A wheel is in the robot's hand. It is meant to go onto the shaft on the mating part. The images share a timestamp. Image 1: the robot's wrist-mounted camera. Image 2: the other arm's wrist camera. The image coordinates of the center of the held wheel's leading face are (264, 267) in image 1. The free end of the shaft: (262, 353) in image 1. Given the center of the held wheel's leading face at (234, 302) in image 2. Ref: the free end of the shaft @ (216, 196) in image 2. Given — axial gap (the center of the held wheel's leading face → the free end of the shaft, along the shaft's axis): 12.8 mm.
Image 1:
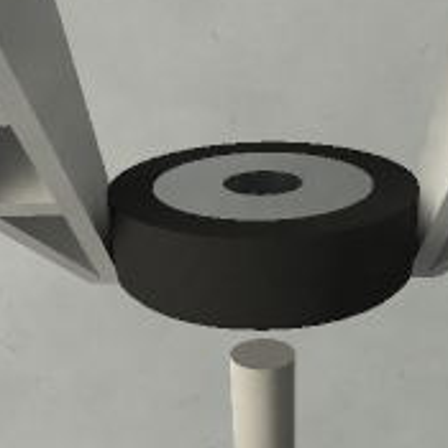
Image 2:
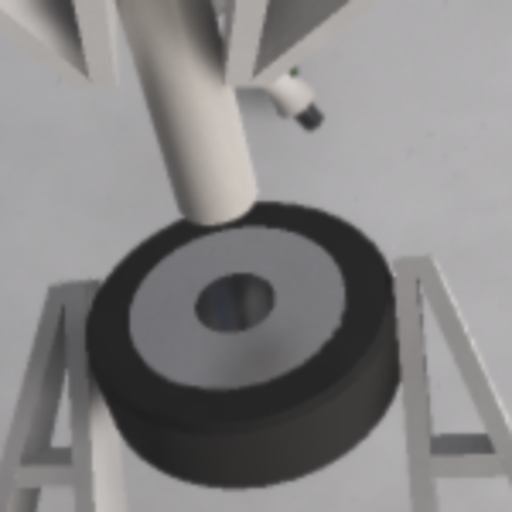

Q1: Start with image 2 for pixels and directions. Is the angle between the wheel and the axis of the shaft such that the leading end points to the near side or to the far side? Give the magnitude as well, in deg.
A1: 0°
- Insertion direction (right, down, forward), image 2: [-0.23, -0.72, -0.66]
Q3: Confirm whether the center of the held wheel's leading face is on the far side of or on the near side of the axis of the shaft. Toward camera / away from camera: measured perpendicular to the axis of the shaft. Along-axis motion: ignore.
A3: Near side
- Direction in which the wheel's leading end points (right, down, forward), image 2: [-0.23, -0.72, -0.66]
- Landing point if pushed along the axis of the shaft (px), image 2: (210, 214)
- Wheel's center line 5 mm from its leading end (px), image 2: (243, 333)
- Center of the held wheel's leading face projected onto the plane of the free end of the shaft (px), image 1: (266, 363)
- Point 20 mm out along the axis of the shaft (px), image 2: (252, 329)
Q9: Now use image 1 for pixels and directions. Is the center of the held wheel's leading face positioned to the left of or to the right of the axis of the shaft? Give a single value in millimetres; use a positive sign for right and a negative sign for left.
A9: 0.4
